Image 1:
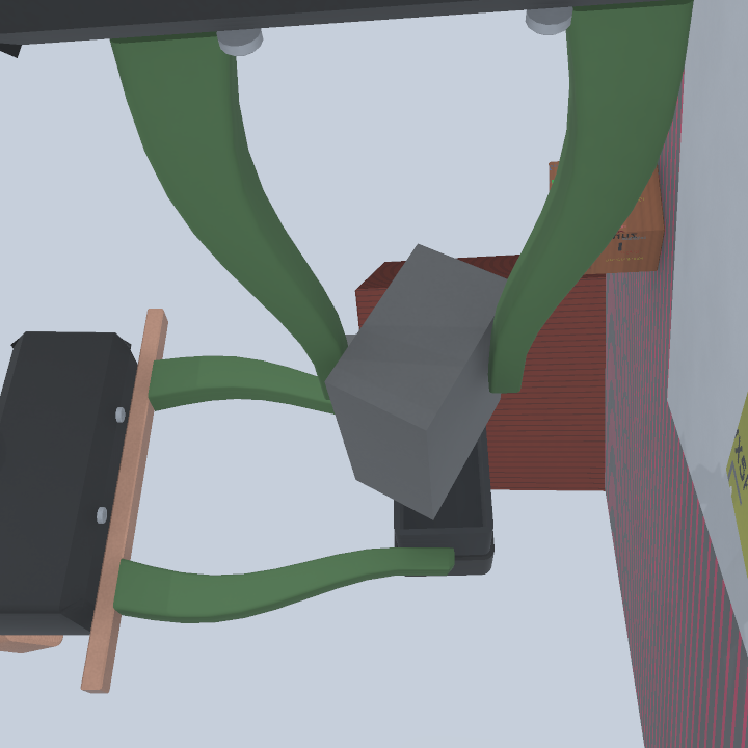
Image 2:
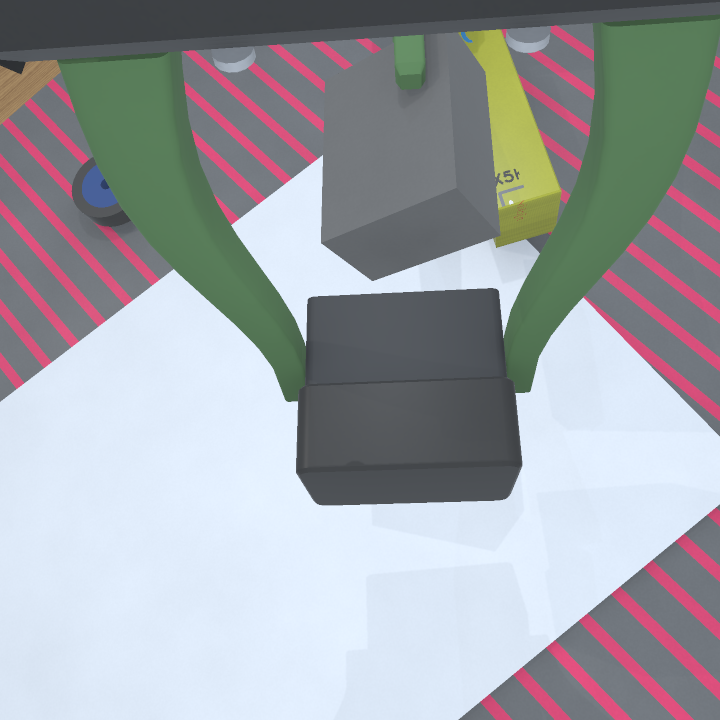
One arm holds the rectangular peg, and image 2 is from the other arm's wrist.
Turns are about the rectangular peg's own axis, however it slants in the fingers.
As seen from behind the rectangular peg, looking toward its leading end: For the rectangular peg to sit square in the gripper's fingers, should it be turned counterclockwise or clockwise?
Counterclockwise

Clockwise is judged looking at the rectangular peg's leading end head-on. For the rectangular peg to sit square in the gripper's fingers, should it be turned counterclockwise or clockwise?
Clockwise

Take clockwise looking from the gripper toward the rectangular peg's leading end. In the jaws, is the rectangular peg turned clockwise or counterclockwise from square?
Clockwise

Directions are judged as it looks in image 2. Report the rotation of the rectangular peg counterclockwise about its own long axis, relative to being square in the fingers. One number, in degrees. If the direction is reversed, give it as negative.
30
